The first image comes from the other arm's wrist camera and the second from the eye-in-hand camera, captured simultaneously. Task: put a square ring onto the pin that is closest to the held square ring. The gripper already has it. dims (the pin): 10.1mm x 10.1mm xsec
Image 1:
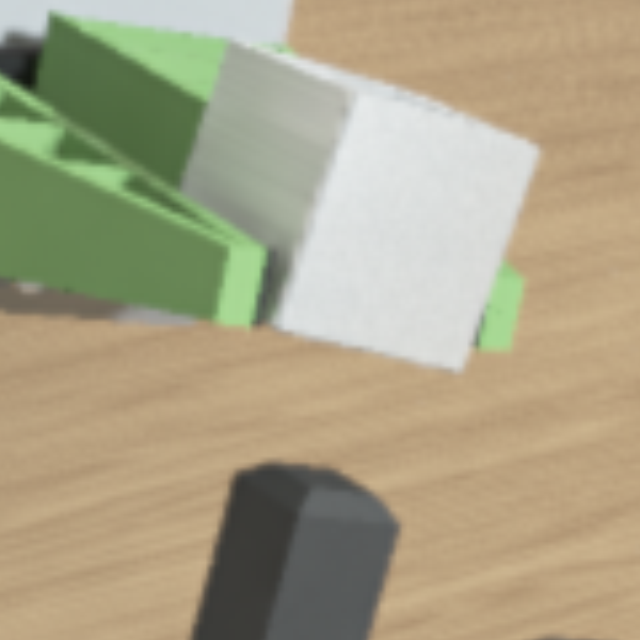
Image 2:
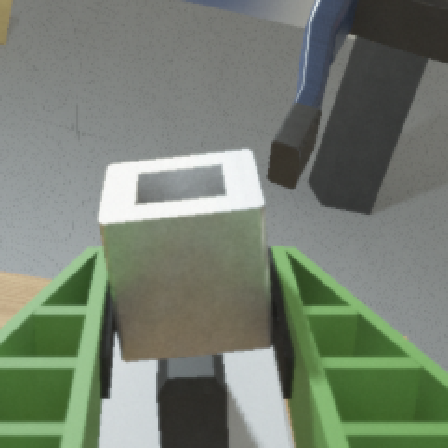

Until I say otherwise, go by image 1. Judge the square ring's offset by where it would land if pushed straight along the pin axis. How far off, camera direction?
4.5 mm too far from the camera.
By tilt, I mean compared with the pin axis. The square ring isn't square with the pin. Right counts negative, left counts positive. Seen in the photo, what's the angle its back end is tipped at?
-4°
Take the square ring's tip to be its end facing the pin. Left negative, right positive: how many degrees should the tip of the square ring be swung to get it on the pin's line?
4°
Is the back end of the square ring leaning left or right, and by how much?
Right, 4°
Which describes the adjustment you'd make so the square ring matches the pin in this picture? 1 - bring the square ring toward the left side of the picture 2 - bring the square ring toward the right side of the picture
2
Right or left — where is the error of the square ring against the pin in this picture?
Left
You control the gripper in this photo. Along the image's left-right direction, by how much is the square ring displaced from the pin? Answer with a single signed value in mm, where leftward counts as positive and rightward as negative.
+4.5 mm
